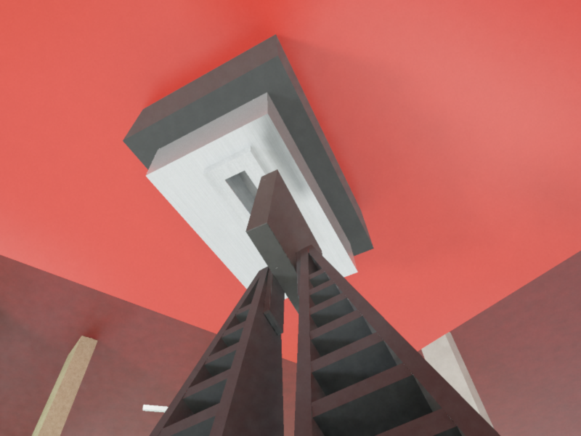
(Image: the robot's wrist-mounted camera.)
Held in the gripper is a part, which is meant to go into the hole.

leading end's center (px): (293, 215)
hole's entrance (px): (260, 212)
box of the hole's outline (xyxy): [225, 170, 291, 247]
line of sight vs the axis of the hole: 37.5°
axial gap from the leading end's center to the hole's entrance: 12.7 mm
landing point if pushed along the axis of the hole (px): (291, 196)

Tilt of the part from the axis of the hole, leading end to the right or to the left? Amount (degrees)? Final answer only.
5.3° right

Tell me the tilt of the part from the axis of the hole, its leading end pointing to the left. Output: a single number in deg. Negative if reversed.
-5.3

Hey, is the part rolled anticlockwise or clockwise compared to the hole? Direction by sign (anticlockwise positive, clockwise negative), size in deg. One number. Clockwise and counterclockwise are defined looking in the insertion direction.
0.0

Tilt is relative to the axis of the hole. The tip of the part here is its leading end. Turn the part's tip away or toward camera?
toward

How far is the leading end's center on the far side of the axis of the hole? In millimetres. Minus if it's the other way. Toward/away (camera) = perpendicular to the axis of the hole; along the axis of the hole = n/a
-7.4

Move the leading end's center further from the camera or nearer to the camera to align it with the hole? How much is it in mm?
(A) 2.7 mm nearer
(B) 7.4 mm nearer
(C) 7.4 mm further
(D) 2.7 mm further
C
